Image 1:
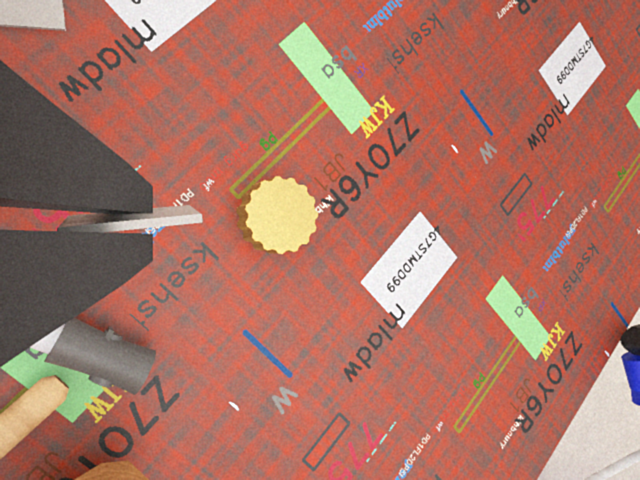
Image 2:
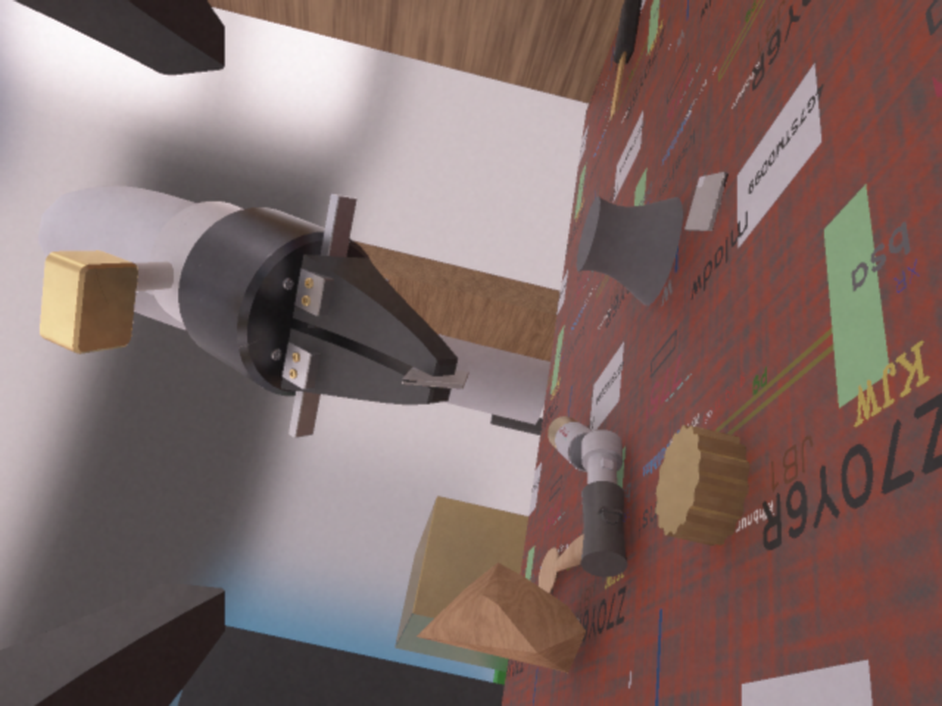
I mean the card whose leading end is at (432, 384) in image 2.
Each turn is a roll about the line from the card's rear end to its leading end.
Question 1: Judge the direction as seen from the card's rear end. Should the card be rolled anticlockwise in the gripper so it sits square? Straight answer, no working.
yes
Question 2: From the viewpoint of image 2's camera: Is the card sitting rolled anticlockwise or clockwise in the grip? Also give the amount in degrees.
9° anticlockwise
